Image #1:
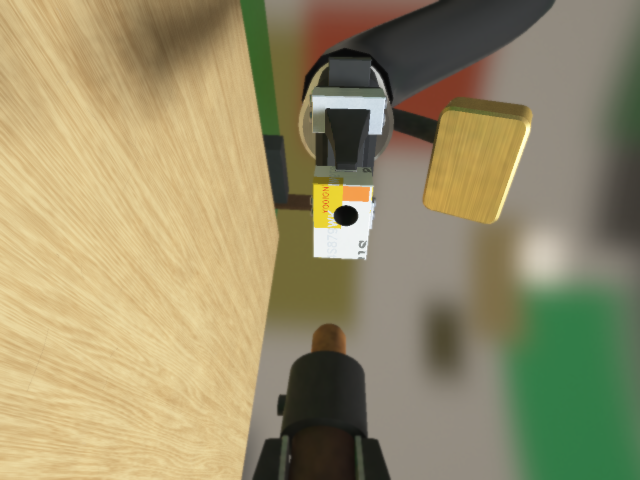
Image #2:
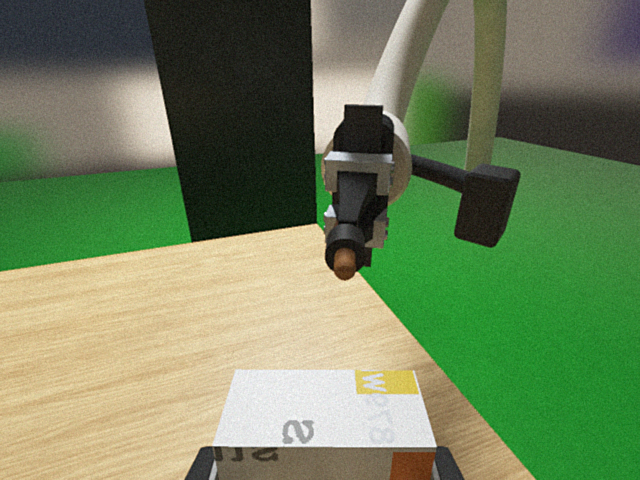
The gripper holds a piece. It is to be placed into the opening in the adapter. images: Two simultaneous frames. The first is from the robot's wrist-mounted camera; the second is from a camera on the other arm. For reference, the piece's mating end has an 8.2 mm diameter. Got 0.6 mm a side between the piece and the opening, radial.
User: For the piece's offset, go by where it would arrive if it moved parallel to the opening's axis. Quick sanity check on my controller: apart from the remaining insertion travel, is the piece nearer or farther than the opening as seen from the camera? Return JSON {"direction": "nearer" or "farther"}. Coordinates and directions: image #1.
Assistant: {"direction": "nearer"}
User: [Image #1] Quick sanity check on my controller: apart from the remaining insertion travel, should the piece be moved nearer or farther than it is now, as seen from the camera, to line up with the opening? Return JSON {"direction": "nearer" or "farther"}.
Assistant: {"direction": "farther"}
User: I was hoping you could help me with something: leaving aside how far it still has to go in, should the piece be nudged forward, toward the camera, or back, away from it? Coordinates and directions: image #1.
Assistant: back
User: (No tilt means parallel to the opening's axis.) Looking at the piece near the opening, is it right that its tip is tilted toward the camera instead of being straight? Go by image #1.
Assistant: No
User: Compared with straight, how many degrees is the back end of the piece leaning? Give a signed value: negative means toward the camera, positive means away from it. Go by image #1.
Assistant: -4°
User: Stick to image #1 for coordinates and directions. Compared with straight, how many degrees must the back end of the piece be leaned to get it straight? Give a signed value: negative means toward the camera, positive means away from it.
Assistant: +4°
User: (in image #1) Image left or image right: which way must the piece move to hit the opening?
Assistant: Image right
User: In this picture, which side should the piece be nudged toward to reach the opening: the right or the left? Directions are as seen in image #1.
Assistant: It should be nudged toward the right.
